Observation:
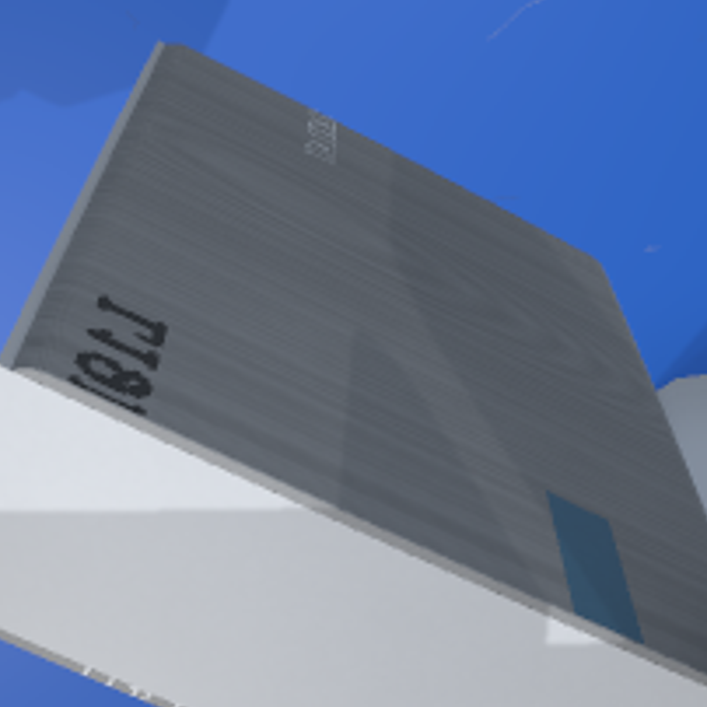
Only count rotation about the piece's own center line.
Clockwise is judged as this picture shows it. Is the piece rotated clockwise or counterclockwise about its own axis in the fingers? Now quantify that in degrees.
clockwise, 30 degrees

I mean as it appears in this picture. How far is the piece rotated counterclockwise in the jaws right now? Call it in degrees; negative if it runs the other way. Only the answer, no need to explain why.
-30

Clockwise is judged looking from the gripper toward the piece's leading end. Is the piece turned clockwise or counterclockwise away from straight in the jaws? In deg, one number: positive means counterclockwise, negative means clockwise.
-30

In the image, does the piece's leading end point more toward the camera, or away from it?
away

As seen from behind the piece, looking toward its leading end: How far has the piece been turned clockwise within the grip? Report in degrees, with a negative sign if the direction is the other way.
+30
